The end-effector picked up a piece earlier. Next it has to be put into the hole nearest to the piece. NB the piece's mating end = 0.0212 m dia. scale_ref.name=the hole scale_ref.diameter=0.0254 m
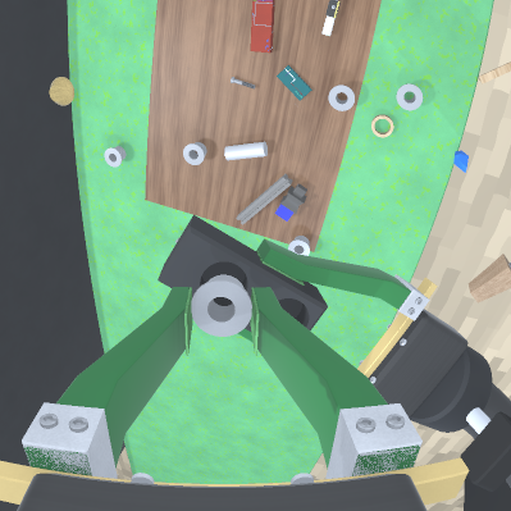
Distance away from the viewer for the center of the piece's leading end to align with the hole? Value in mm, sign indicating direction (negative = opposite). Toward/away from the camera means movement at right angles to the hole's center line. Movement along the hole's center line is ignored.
-1.2
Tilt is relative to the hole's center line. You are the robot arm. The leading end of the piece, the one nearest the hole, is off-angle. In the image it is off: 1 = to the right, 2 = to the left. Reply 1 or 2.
1
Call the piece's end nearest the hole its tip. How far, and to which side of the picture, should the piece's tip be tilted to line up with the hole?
5° to the left
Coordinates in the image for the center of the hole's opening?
(223, 284)
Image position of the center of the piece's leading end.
(224, 294)
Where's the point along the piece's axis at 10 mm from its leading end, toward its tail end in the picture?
(222, 302)
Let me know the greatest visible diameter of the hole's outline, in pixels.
48
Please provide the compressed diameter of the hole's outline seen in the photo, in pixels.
44
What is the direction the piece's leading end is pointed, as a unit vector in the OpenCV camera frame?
[0.09, -0.25, 0.97]
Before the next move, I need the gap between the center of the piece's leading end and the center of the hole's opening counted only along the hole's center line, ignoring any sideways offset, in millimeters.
11.0
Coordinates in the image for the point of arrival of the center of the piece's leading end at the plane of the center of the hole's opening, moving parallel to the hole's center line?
(224, 286)
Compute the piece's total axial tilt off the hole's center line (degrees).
5
